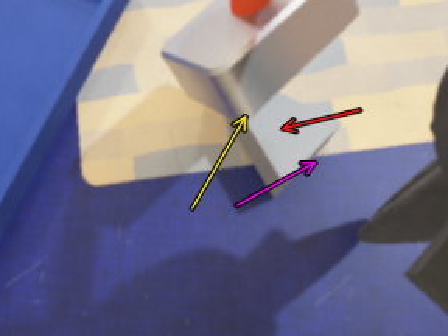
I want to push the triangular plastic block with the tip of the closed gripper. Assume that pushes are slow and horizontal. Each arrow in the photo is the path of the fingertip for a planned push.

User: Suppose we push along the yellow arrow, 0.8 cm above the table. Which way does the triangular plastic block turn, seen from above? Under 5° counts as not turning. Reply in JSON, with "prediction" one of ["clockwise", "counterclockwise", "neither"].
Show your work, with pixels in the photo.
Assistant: The push goes from [192, 208] to [245, 116].
In the photo, it goes mostly up.
The center of mass is at [272, 131]. Projected to the push's height, it's at [270, 136].
The push's line passes left of the center of mass.
Pushing up, left of the center of mass, turns it clockwise.
Answer: {"prediction": "clockwise"}
